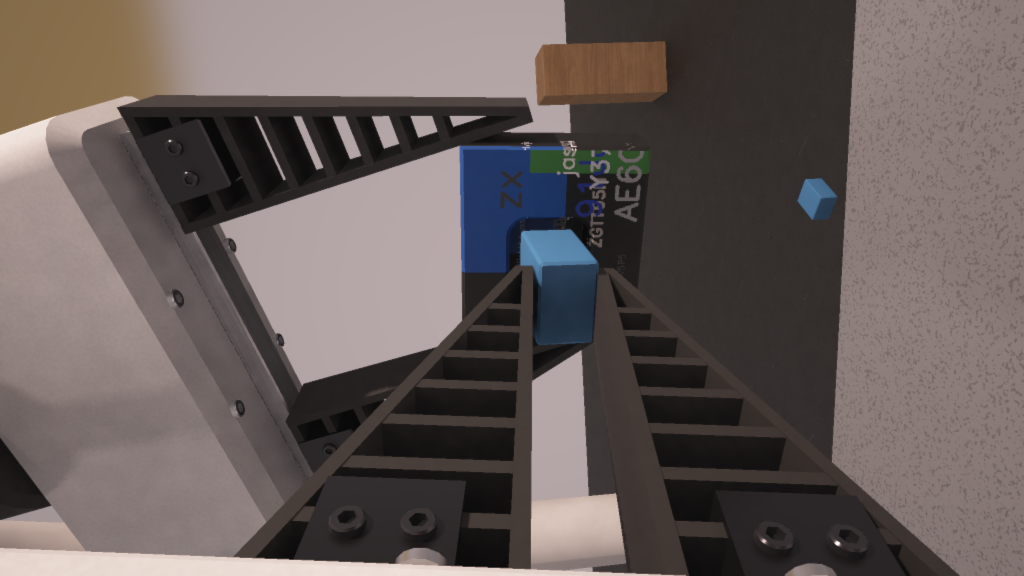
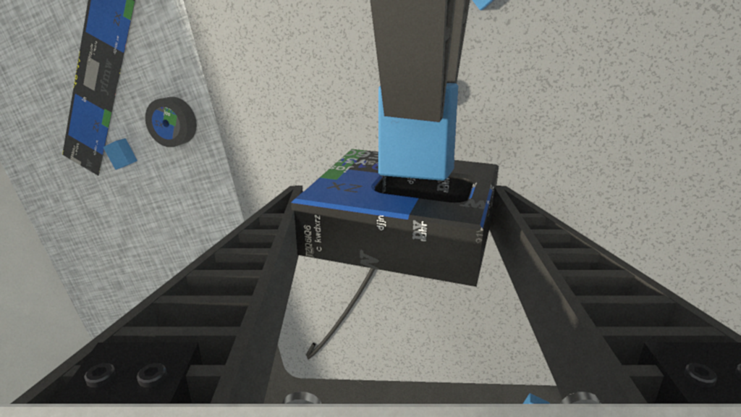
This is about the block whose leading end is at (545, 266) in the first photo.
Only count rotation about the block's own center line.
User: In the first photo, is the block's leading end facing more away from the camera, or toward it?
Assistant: away
